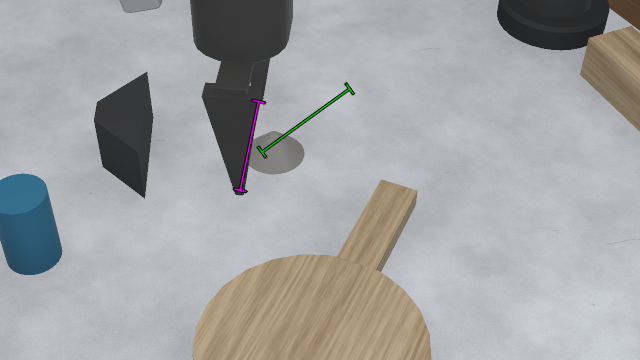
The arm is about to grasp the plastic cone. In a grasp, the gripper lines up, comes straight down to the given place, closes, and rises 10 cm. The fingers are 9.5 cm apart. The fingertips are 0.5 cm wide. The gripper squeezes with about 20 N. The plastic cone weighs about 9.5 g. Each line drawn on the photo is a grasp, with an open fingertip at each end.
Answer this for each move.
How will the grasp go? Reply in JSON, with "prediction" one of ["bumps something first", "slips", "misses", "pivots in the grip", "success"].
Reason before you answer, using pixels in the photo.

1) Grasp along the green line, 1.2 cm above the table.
Open fingertips: (261, 152) and (349, 88)
Way in: clear.
The fingers overlap it by 0.8 cm from their tips.
They meet a corner or a slope.
That's too steep for friction to hold.
Answer: {"prediction": "slips"}
